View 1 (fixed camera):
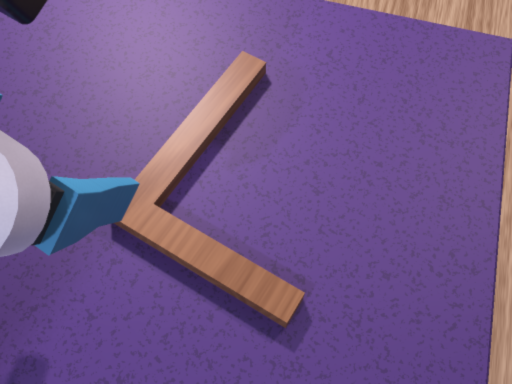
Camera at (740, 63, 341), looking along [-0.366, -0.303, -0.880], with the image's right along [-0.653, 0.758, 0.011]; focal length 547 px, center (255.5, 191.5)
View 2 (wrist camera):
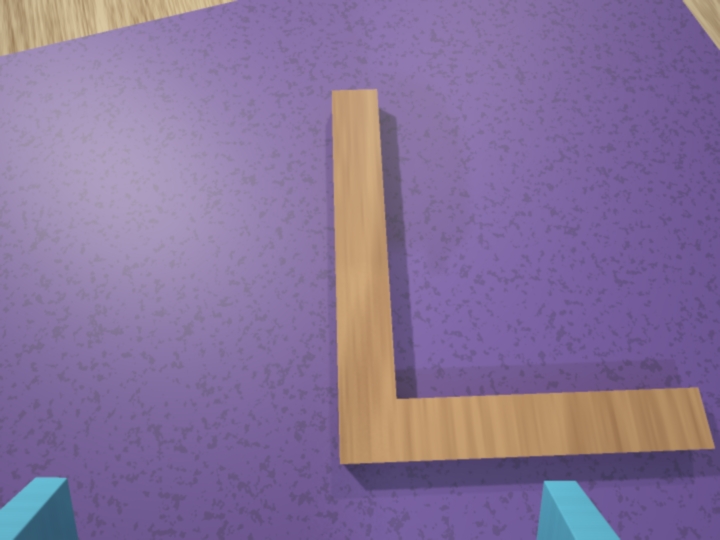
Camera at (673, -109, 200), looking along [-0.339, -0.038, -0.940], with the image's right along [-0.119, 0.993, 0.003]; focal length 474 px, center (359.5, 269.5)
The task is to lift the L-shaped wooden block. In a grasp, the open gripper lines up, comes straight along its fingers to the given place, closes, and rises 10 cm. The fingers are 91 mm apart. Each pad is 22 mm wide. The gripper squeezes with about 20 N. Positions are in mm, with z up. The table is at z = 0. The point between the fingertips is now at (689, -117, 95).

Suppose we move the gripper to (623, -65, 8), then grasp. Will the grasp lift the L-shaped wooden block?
No

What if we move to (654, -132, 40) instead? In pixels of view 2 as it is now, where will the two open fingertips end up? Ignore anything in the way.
(161, 372) and (435, 374)

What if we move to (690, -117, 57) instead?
(154, 502) and (487, 504)
